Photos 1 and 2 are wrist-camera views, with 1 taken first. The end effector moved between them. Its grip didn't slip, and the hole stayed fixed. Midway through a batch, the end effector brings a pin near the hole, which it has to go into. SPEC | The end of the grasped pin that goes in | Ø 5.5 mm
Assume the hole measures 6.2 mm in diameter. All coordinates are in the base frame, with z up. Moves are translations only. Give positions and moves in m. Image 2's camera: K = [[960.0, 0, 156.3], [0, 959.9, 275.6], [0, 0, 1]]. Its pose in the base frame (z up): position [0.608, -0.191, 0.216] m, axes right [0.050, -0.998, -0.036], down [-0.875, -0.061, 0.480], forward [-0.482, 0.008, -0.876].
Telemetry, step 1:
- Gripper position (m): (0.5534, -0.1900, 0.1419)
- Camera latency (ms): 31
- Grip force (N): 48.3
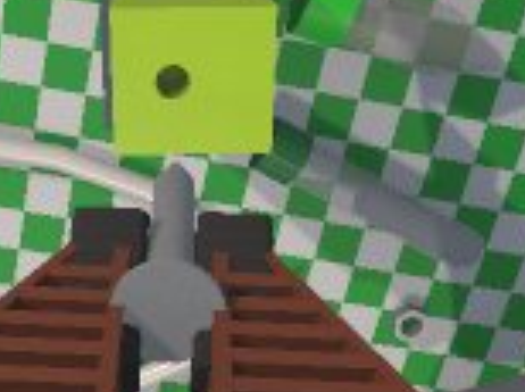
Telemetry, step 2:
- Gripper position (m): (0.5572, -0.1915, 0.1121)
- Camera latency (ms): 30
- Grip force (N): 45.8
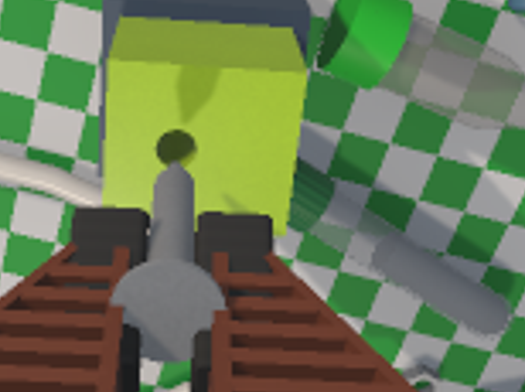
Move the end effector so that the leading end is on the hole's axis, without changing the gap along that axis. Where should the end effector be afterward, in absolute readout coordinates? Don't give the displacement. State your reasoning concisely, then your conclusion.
Now at (0.5572, -0.1915, 0.1121)
Move by (-0.0002, 0.0000, 0.0000)
x: 0.5572 - 0.0002 = 0.5570
y: -0.1915 + 0.0000 = -0.1915
z: 0.1121 + 0.0000 = 0.1121
=> (0.5570, -0.1915, 0.1121)

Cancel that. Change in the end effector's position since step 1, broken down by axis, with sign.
(0.0038, -0.0015, -0.0298)

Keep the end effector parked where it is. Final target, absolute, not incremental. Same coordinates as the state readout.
(0.5572, -0.1915, 0.1121)
